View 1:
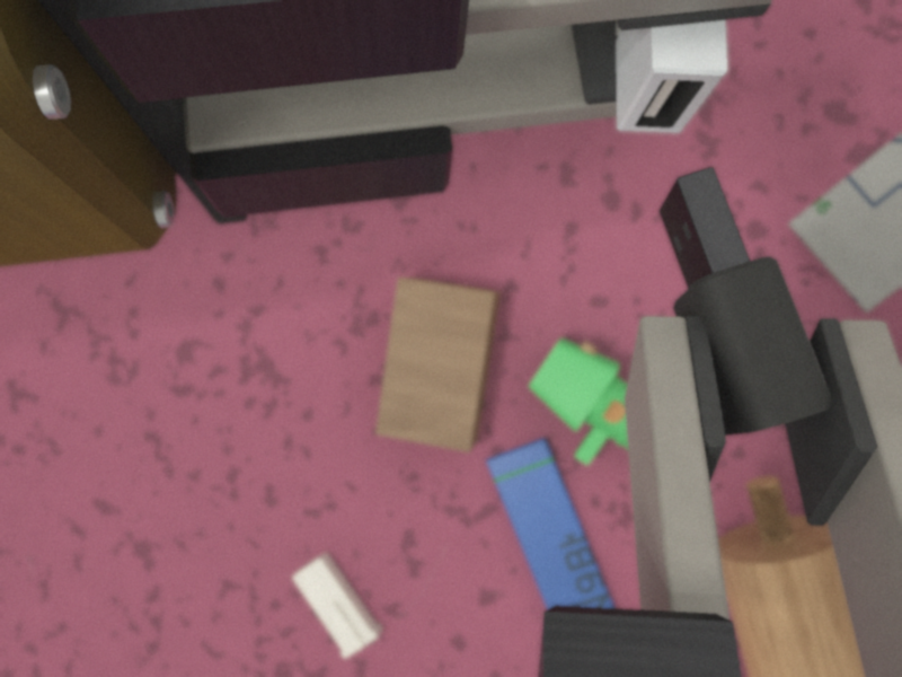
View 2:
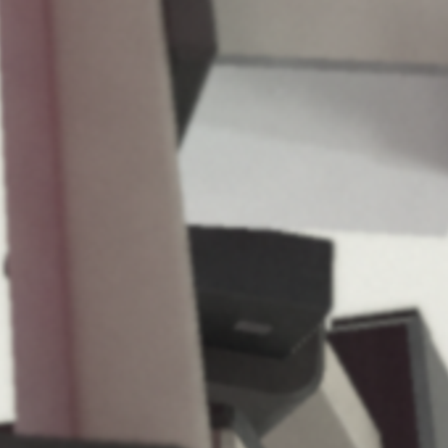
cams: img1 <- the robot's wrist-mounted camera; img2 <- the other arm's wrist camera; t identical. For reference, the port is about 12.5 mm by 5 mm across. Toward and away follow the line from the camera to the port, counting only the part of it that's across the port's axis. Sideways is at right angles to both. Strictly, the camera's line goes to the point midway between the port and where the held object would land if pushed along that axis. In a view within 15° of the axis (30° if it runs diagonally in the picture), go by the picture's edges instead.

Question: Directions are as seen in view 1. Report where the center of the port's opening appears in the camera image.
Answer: (667, 105)
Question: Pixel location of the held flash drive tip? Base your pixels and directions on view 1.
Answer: (683, 188)
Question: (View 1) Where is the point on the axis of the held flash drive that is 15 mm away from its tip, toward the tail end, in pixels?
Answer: (728, 304)
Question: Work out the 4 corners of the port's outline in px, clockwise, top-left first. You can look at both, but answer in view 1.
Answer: (663, 79), (706, 81), (672, 128), (633, 126)
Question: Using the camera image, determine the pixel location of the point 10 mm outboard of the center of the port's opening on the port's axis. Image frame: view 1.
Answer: (669, 182)
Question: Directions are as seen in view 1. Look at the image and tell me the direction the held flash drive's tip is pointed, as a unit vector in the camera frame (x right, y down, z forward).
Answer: [-0.30, -0.94, 0.17]
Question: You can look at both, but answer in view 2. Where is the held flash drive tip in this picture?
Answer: (229, 256)
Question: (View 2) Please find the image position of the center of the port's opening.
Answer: (272, 168)
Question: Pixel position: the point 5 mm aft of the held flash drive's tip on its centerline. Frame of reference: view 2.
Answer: (212, 280)
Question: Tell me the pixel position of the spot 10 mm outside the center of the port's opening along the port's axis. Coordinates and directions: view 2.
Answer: (237, 275)
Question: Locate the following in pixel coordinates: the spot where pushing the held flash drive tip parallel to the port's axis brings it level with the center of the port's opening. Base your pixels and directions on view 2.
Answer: (265, 142)
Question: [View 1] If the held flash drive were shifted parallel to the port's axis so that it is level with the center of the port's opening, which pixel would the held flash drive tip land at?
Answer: (681, 106)
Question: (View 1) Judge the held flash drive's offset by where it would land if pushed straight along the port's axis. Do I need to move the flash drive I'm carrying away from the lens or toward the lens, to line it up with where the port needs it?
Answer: I need to move it toward the lens.
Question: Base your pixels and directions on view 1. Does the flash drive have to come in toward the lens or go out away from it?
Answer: in
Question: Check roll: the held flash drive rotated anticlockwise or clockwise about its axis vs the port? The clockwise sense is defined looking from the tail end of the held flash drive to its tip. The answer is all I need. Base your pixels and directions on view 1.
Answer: Anticlockwise
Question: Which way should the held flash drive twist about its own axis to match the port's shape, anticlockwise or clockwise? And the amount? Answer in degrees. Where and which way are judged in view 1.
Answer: Clockwise, 7°
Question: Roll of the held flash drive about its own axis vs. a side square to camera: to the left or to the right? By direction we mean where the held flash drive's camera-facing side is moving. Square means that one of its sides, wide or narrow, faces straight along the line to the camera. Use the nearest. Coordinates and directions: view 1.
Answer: Right
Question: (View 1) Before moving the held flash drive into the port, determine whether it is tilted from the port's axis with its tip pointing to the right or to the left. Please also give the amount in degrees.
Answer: Left, 18°
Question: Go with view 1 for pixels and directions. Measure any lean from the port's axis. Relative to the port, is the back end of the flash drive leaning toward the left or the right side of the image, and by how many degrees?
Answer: Toward the right side, 18 degrees
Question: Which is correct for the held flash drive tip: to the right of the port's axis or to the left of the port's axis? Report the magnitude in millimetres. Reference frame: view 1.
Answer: Right, 2 mm
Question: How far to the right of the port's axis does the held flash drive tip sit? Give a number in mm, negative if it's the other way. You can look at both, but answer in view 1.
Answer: 2
